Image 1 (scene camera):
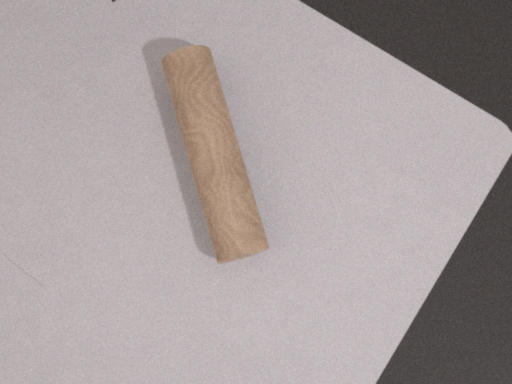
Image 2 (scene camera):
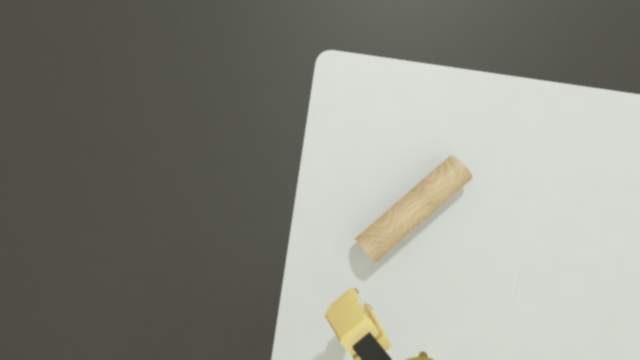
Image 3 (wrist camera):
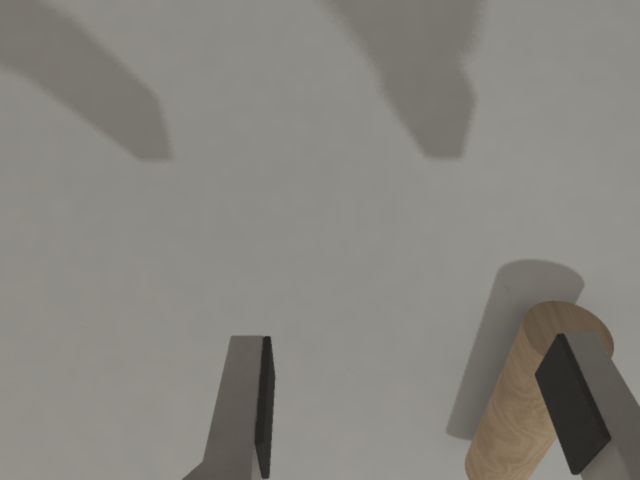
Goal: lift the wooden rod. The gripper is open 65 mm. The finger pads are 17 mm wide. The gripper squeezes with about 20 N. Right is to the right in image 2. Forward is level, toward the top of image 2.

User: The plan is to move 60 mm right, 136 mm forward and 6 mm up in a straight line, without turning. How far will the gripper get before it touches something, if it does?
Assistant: All the way
